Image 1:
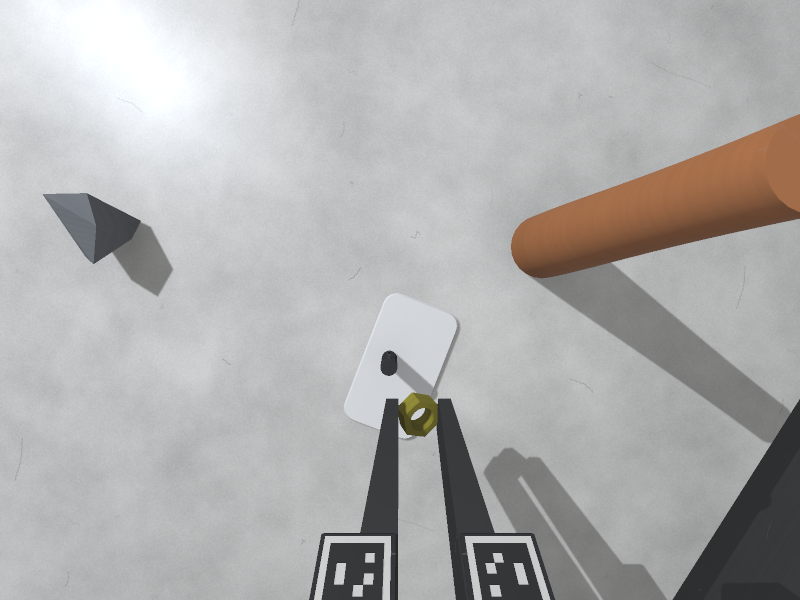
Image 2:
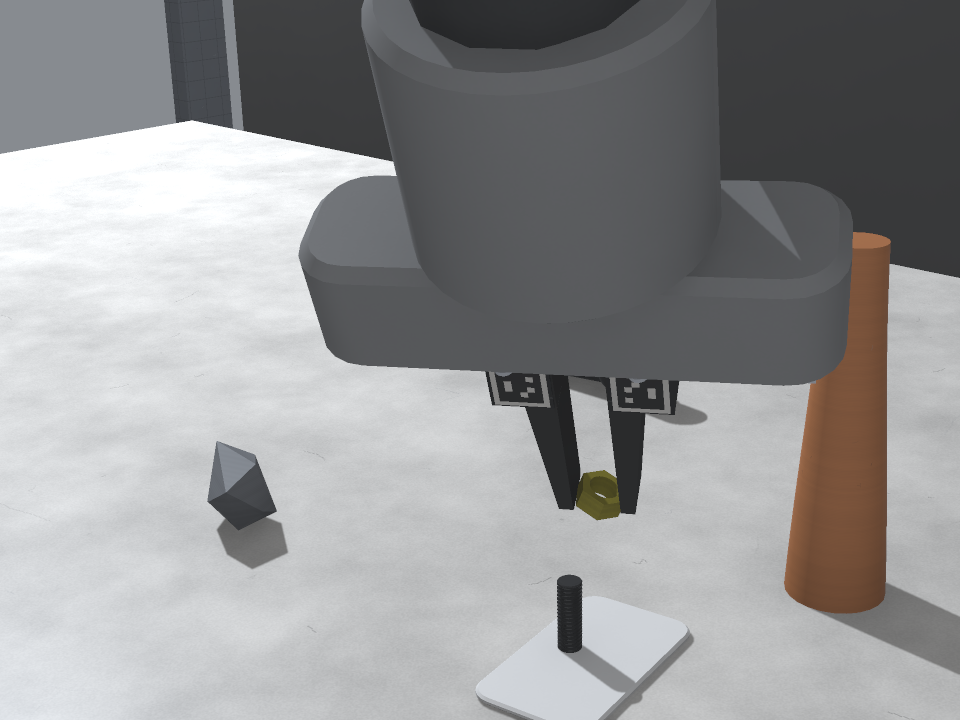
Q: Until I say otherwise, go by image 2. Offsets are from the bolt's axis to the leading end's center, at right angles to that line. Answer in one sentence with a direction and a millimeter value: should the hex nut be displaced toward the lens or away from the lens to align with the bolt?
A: It should be displaced 10.2 mm away from the lens.
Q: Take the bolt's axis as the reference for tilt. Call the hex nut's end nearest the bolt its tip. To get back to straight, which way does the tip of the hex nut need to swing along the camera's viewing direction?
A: Toward the camera
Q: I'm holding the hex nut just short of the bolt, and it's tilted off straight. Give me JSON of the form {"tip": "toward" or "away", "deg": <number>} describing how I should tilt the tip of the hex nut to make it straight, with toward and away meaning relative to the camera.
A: {"tip": "toward", "deg": 17}
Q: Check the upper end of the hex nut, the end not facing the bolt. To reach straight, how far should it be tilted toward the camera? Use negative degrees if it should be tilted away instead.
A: -17°
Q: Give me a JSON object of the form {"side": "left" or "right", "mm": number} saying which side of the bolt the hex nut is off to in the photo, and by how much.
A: {"side": "right", "mm": 8.2}
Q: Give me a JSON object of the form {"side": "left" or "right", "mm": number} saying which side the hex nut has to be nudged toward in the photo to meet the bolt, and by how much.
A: {"side": "left", "mm": 8.2}
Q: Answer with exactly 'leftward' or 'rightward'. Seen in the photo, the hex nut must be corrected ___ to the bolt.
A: leftward
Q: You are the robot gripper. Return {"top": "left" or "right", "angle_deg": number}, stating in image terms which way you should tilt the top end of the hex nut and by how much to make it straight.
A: {"top": "left", "angle_deg": 18}
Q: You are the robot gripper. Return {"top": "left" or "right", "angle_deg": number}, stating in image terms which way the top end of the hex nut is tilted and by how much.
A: {"top": "right", "angle_deg": 18}
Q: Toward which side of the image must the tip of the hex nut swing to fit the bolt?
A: Right
